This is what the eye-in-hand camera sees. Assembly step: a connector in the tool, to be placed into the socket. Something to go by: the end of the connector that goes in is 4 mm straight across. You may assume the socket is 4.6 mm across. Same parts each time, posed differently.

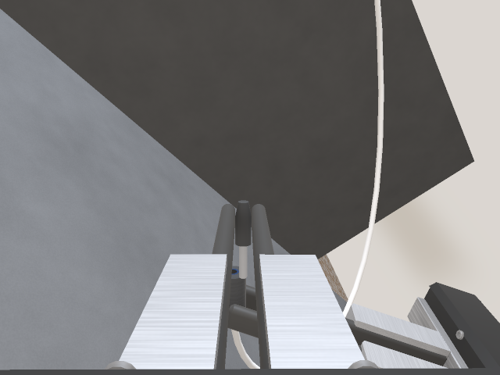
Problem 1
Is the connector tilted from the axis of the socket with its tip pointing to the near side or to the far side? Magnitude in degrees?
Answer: 2.4 degrees to the near side

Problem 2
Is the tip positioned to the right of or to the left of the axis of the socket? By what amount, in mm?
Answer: 5.2 mm right

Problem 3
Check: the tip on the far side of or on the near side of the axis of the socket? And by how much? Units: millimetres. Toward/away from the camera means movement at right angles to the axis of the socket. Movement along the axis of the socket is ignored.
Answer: 8.0 mm to the near side

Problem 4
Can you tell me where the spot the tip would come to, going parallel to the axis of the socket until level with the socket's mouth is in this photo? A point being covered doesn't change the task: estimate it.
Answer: (243, 279)

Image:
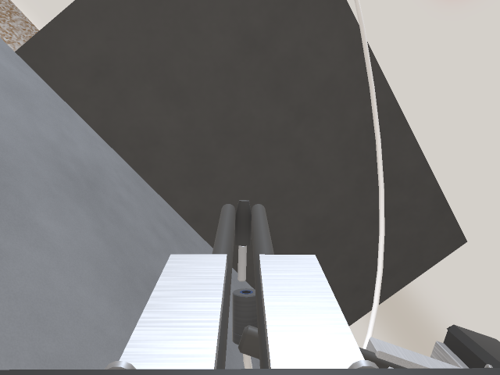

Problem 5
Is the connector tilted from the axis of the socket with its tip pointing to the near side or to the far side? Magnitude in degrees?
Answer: 3.4 degrees to the far side

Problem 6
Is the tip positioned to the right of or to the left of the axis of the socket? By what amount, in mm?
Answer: 2.3 mm left

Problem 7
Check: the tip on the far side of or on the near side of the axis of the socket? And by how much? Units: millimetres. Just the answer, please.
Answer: 5.0 mm to the near side

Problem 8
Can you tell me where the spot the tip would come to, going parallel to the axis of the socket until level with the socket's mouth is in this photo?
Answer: (241, 295)

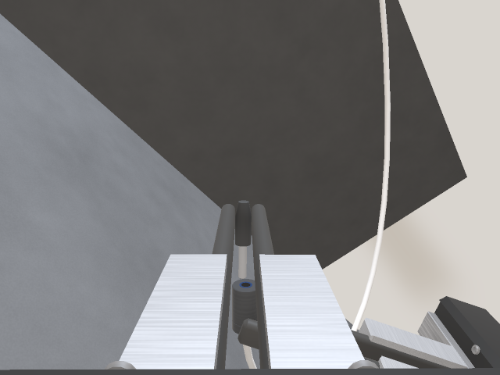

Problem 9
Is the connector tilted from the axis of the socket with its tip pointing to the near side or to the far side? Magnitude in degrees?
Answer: 0.1 degrees to the far side

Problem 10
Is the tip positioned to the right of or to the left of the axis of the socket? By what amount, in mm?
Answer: 1.7 mm left

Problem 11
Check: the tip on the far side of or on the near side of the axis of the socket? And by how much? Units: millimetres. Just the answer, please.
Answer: 1.0 mm to the near side

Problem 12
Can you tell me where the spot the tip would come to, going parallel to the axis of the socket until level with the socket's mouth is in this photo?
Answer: (242, 285)

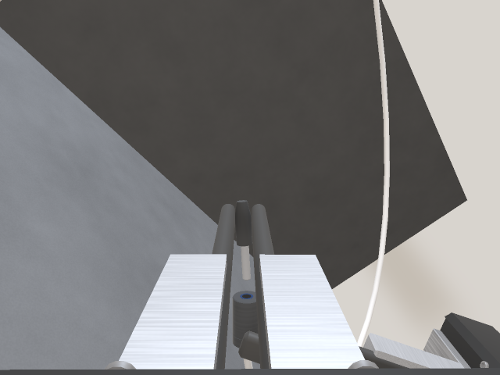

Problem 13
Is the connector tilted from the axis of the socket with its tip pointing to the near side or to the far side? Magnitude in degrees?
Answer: 0.1 degrees to the far side

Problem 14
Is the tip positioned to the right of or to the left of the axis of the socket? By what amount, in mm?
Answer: 0.0 mm

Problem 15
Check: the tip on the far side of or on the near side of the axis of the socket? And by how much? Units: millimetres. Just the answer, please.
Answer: 1.1 mm to the far side

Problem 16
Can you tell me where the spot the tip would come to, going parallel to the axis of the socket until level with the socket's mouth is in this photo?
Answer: (246, 295)
